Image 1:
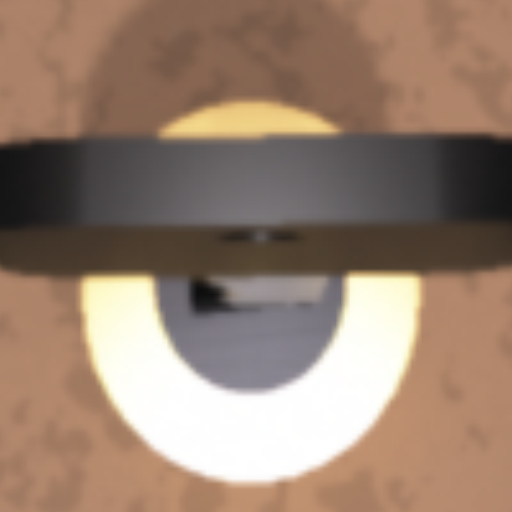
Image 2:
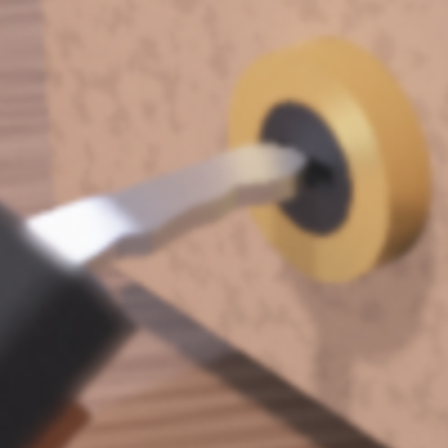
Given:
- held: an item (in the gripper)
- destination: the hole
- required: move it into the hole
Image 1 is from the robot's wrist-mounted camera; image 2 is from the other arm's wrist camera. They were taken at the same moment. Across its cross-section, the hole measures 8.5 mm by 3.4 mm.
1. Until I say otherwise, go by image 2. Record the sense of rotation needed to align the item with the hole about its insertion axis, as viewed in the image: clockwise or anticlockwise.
anticlockwise
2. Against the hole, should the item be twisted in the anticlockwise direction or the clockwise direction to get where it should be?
anticlockwise
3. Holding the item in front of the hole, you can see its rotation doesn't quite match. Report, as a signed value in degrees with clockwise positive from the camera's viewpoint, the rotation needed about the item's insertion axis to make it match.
-4.6 degrees
